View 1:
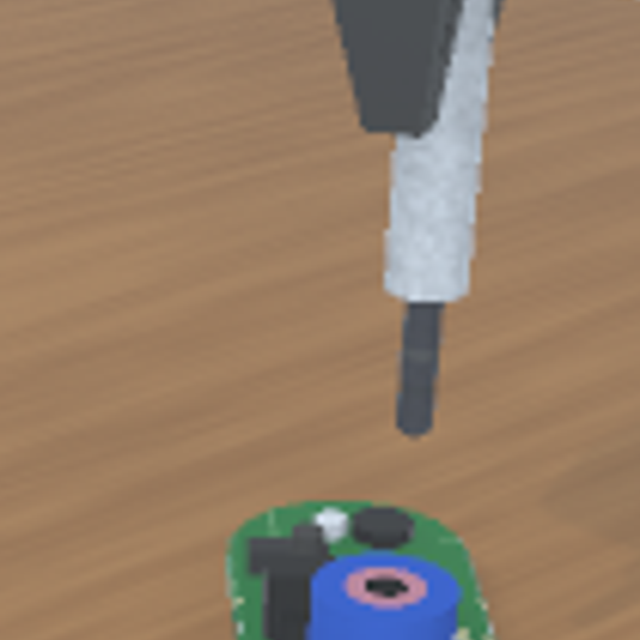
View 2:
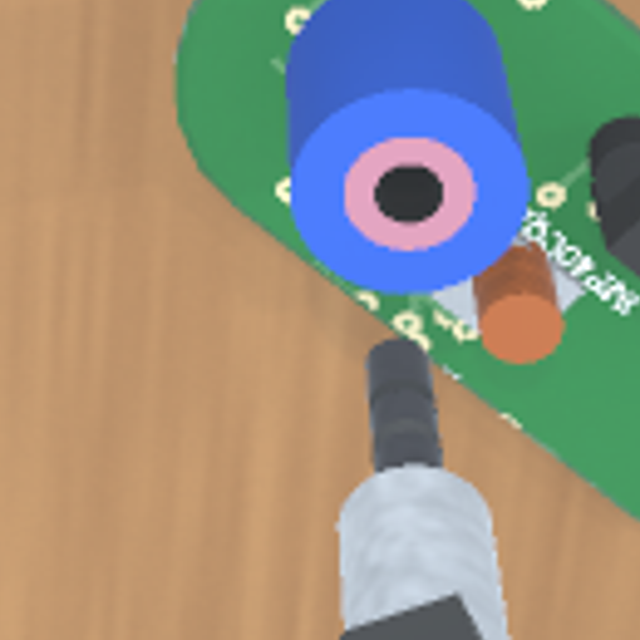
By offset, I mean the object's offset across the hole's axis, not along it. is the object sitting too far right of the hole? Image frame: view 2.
no
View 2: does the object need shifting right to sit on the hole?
yes
